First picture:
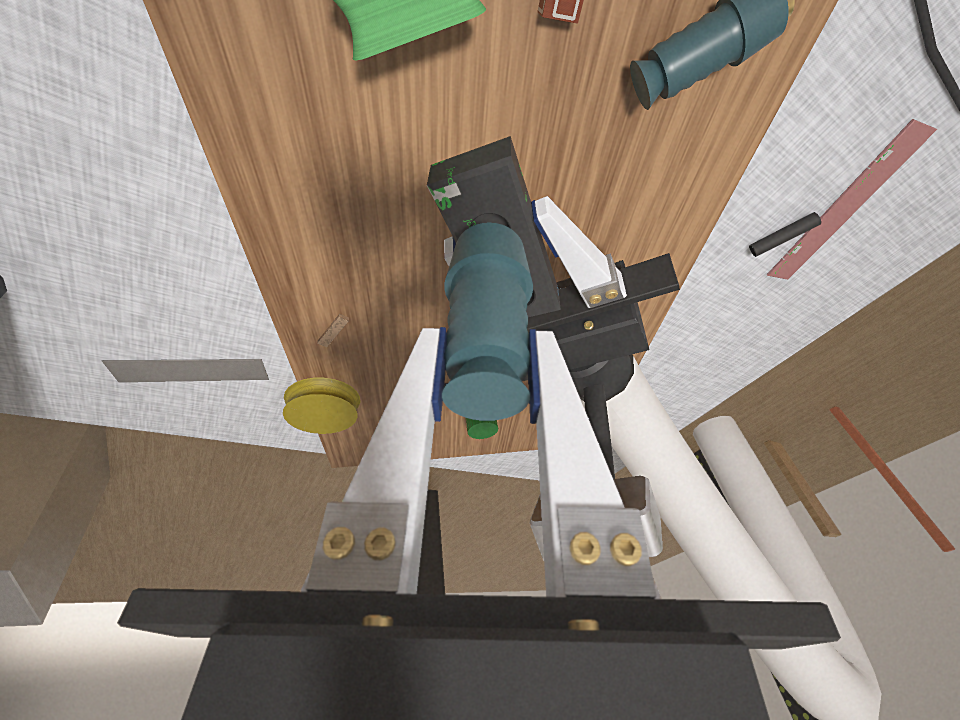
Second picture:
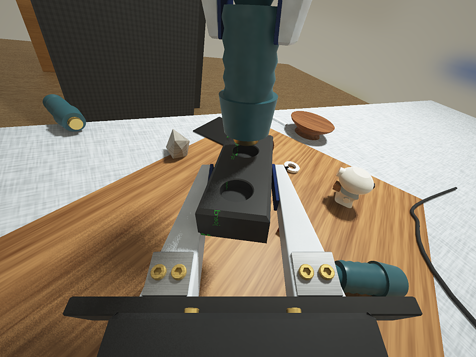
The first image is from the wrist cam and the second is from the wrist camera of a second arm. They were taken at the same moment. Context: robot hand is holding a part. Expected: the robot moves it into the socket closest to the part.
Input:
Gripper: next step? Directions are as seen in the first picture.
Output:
It's lined up and straight, so slide it straight in.
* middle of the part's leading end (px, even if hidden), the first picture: (489, 243)
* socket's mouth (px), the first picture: (489, 232)
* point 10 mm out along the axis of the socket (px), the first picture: (489, 248)
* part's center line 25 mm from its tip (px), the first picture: (488, 288)
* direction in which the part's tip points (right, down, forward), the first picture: [0.02, -0.79, 0.62]
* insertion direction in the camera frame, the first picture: [0.02, -0.79, 0.61]
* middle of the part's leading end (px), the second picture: (246, 139)
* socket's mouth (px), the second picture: (245, 150)
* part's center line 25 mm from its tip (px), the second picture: (248, 95)
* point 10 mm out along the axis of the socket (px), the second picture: (246, 134)
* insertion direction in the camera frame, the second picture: [-0.03, 0.78, 0.62]
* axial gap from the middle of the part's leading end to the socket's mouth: 6.9 mm
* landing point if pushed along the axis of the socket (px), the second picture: (245, 150)
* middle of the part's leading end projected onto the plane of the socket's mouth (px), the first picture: (490, 232)
